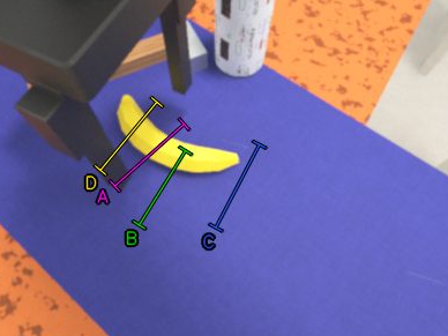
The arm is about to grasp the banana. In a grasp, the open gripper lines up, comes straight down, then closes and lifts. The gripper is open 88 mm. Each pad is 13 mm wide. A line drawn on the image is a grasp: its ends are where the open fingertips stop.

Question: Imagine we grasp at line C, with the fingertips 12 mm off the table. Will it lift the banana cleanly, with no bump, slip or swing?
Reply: No.
